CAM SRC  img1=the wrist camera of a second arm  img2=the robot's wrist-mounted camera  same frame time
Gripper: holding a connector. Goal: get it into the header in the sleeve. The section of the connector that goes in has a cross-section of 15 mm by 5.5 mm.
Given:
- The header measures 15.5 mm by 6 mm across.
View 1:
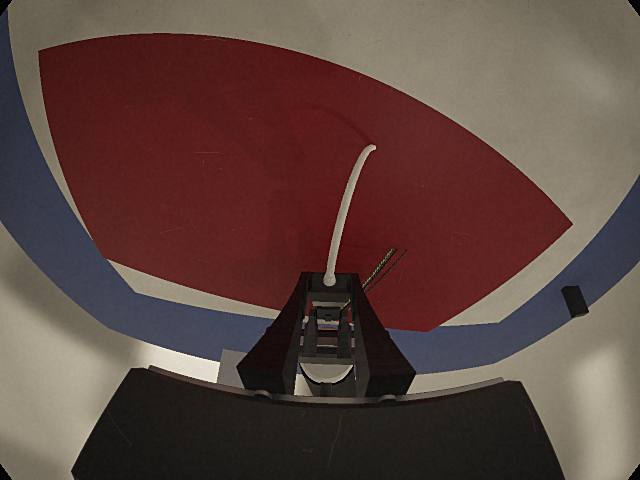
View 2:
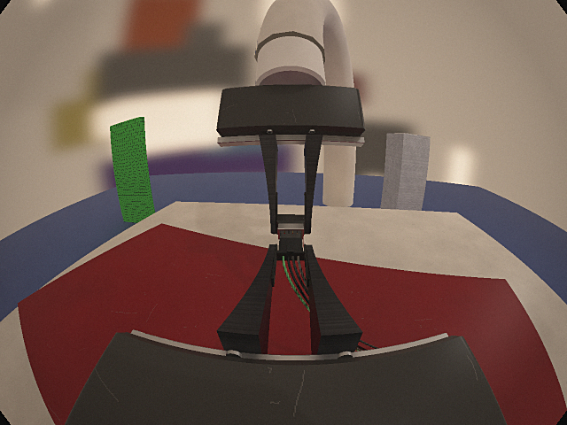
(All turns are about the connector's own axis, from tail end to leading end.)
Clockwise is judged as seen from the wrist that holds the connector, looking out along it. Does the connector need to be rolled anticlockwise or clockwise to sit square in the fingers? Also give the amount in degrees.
0.0°
